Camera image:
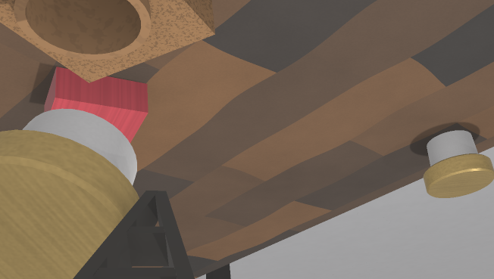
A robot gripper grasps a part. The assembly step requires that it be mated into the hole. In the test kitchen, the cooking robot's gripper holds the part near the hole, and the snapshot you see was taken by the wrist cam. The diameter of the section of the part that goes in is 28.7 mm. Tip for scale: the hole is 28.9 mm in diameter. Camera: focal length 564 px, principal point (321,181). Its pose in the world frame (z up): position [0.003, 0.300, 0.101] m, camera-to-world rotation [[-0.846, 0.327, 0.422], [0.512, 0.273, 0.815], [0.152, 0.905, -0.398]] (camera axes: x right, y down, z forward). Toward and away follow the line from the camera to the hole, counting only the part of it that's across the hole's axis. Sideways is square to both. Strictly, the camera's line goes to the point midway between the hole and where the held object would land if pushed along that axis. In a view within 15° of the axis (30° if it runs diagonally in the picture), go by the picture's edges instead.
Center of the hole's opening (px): (85,21)
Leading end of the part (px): (80,157)
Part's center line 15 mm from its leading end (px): (57,196)
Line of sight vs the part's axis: 41°
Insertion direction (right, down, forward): [-0.15, -0.90, 0.40]
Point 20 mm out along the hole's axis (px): (84,82)
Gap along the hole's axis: 41 mm
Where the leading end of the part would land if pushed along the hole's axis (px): (83,23)
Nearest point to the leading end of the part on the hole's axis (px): (82,155)
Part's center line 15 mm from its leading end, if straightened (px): (79,214)

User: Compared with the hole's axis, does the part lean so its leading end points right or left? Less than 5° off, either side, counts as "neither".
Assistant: Right

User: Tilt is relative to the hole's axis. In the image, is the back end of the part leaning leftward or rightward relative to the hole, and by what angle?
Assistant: Leftward, 17°

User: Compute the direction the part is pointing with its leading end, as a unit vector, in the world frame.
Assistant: [0.13, 0.48, -0.87]

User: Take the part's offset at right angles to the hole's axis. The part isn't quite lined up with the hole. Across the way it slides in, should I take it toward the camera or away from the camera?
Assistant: toward

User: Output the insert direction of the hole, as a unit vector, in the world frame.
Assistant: [0.00, 0.00, -1.00]

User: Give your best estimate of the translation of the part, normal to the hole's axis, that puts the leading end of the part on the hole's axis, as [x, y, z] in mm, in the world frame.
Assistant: [-1.1, -0.1, 0.0]

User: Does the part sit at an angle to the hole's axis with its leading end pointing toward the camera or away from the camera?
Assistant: Away

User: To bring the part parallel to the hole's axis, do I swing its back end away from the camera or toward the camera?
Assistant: Away
